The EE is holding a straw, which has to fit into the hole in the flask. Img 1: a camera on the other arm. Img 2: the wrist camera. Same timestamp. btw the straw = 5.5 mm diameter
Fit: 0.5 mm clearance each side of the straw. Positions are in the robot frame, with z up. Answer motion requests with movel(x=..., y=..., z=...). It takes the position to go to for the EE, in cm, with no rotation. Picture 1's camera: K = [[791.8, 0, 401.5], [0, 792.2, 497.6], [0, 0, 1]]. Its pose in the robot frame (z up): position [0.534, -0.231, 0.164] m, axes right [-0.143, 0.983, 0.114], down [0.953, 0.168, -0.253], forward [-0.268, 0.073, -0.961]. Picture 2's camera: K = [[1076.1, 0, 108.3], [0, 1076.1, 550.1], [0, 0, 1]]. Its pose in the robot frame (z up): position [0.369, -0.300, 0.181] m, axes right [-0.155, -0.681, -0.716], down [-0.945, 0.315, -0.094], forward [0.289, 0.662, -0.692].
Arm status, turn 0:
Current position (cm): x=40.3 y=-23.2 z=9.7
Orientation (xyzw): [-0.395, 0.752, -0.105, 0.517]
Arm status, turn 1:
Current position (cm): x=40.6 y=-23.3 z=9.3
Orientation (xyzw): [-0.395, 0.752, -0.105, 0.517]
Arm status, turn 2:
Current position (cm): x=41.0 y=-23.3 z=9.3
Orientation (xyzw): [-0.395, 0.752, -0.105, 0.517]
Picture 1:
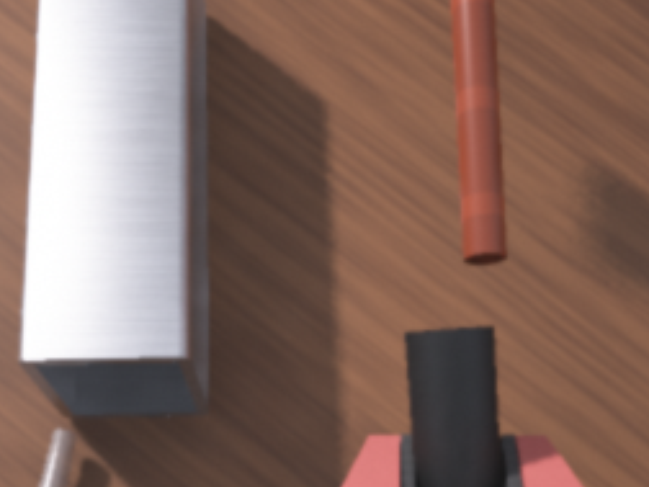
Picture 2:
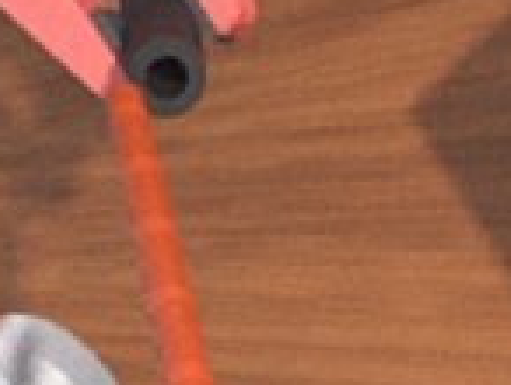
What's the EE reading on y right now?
-23.3

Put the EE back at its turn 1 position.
movel(x=40.6, y=-23.3, z=9.3)
